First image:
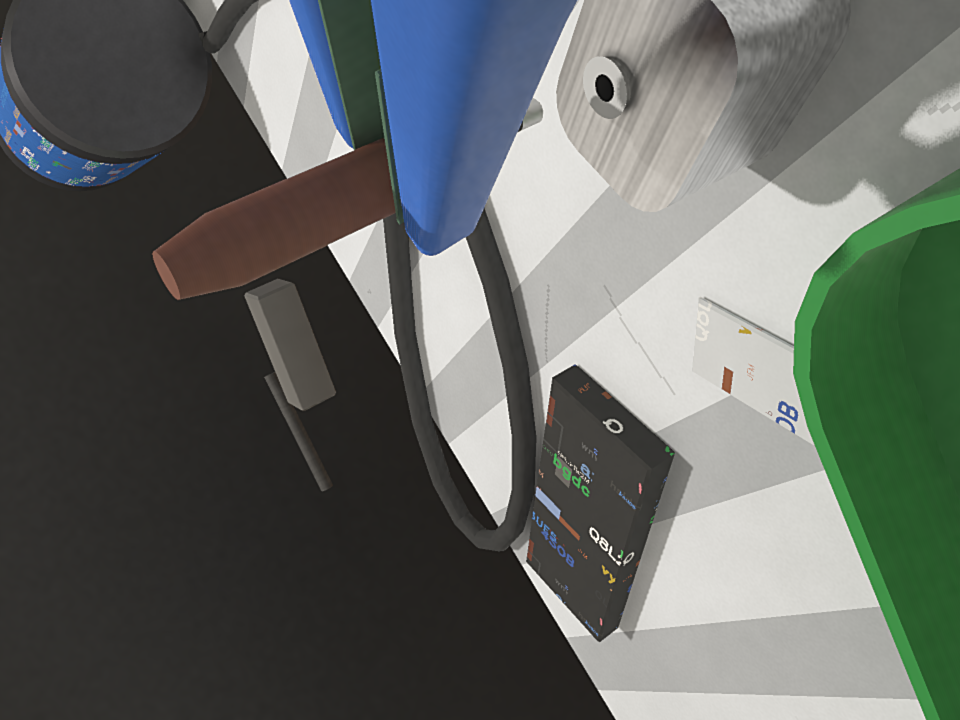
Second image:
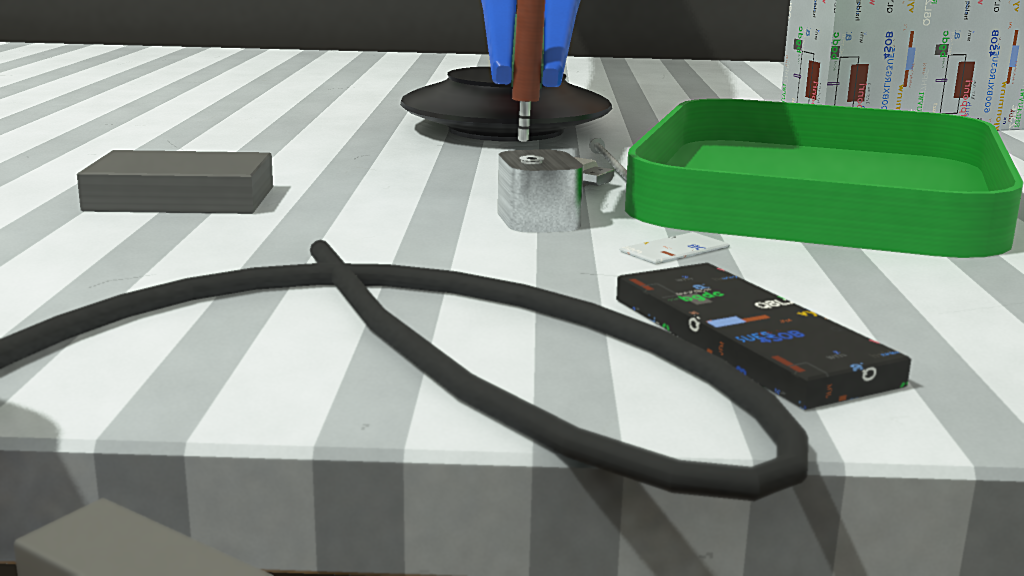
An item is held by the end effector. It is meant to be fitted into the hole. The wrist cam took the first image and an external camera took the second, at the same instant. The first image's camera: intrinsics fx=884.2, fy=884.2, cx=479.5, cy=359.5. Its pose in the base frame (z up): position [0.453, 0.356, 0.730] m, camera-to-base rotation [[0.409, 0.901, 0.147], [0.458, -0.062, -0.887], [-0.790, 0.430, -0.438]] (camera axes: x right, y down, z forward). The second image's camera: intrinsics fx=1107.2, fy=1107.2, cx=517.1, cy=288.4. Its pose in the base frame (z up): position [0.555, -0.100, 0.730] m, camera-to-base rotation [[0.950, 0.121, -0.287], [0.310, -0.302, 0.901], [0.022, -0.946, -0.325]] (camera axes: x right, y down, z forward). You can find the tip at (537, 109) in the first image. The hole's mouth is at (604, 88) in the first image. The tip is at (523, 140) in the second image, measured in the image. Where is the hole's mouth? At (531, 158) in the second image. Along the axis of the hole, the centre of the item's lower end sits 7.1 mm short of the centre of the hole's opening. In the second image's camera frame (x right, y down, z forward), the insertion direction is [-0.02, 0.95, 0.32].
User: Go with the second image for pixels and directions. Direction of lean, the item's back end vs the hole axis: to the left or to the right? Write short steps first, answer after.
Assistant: Tip at (523, 140)
30 mm back along its center line: (528, 50)
If it were straight, that would be at (525, 50)
The difference has a component of 3.2 px to the right
At about 3.04 px/mm, that's 3.2 / 3.04 = 1.1 mm
Its back end leans asin(1.1 / 30) = 2° that way, so its tip points to the left
Final answer: right
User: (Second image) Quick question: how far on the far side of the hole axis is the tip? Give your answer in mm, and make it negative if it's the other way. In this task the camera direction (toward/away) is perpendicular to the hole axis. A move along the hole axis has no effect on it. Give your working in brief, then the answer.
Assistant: The second image: tip at (523, 140), hole at (531, 158)
The first image: tip at (537, 109), hole at (604, 88)
Let g be the gap along the axis, d the offset away from the second image's camera, and s the offset to the right in the second image
s ≈ -3.1 mm
In the second image it looks 5.8 mm out along the axis: 0.98 g + 0.21 d = 5.8
In the first image it looks 9.5 mm out along the axis: 0.76 g - 0.6 d - 0.25 s = 9.5
Solving: g = 7.1 mm, d = -5.5 mm
Final answer: -5.5
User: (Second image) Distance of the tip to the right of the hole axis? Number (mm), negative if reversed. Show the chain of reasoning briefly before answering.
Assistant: Tip at (523, 140), hole at (531, 158)
Gap along the axis ≈ 7.1 mm
Pushed straight in, it lands at (522, 161)
Its miss has a component of 9.0 px to the left
Scale that way ≈ 2.92 px/mm
Offset = 9.0 / 2.92 = 3.1 mm
Final answer: -3.1
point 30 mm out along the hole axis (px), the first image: (423, 161)
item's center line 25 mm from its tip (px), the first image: (389, 175)
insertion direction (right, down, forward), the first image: [0.79, -0.43, 0.44]
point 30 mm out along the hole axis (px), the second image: (534, 70)
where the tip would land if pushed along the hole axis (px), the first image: (575, 93)
